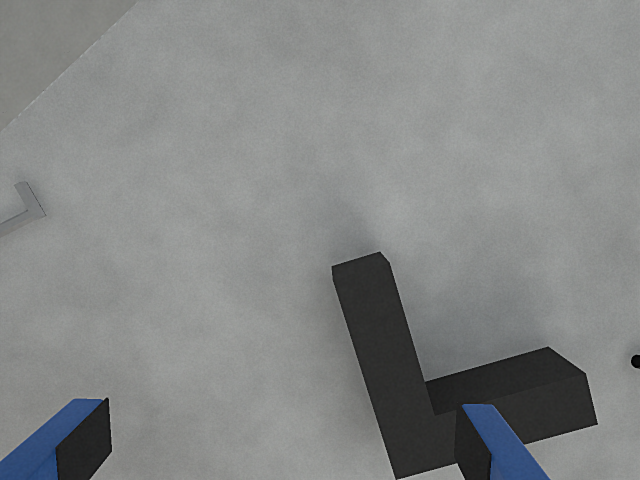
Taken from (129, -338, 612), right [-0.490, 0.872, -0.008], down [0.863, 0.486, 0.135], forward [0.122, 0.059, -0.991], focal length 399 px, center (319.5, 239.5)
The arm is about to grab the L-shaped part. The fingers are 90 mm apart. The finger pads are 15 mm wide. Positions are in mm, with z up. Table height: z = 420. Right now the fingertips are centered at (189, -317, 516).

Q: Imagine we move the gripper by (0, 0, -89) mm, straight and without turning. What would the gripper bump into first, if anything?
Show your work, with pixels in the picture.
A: Path of the gripper's tip: (282, 427) to (301, 316)
Height above the table: 96 mm to 7 mm
After 68 mm, a finger hits the L-shaped part at (405, 317).
Answer: The L-shaped part
